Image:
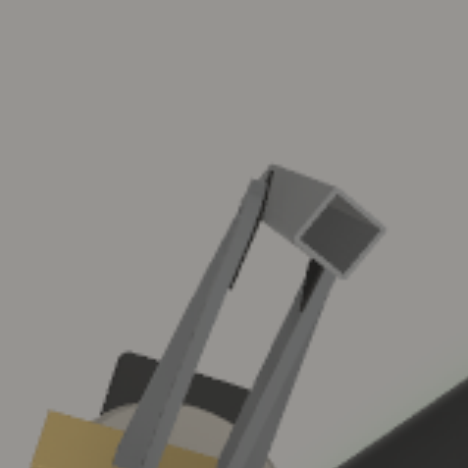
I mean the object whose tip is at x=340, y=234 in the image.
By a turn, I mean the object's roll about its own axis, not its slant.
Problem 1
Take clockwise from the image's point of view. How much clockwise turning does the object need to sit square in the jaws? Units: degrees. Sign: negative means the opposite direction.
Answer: -20

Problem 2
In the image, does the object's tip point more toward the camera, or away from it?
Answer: Toward

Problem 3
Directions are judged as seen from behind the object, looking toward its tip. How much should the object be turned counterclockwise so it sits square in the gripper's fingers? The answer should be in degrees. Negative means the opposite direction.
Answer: -20
